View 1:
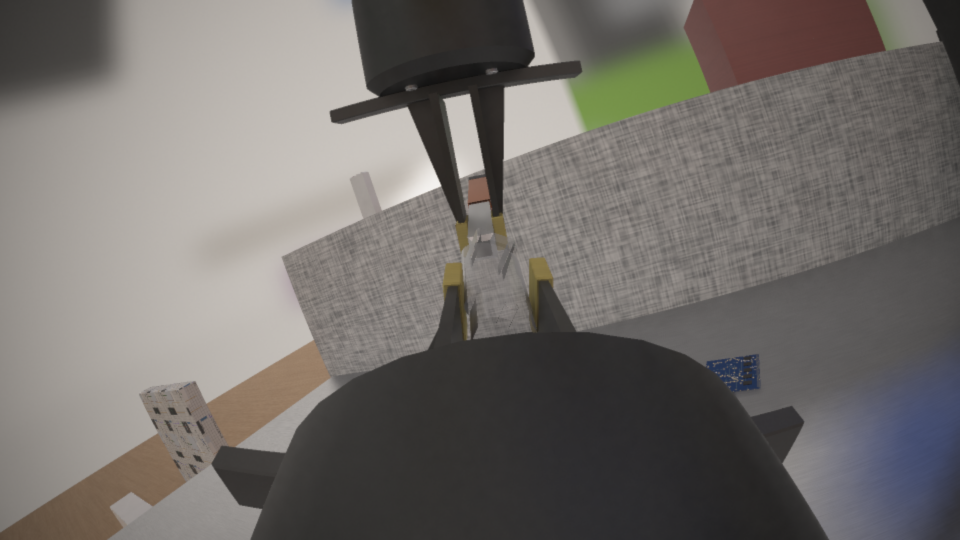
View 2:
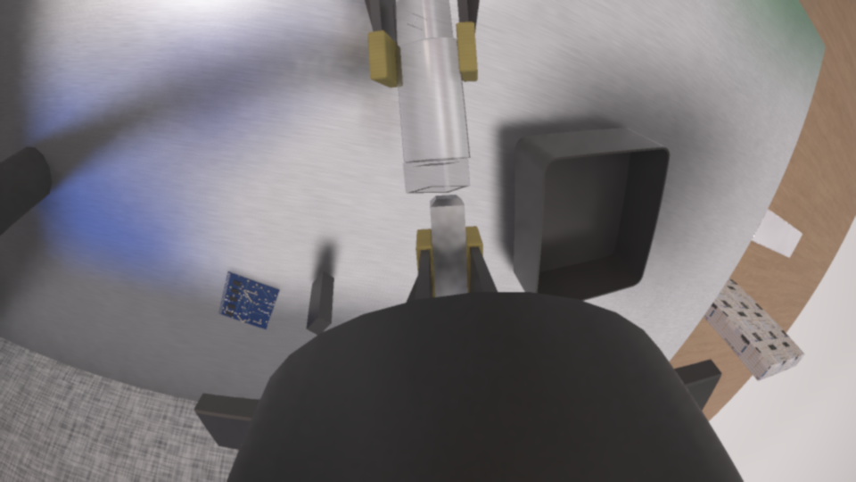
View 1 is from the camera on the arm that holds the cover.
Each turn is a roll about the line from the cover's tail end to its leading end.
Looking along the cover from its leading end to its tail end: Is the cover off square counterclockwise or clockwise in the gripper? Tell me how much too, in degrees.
Counterclockwise, 23°
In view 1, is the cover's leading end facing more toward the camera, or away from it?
Away
